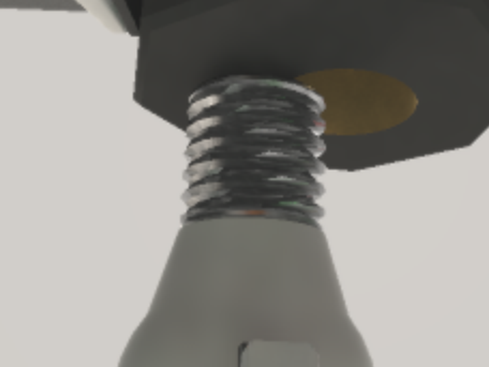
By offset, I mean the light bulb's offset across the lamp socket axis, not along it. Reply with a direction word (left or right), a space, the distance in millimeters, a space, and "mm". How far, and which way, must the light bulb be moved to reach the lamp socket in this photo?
right 16.6 mm
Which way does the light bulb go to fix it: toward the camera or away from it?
Away from the camera, 4.2 mm.
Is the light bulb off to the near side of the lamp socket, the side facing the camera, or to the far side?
near
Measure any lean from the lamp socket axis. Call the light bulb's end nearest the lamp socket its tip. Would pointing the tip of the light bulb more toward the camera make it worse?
Yes
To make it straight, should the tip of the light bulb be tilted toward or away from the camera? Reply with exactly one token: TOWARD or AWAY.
AWAY
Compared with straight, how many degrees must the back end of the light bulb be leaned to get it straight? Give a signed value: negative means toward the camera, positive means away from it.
-6°
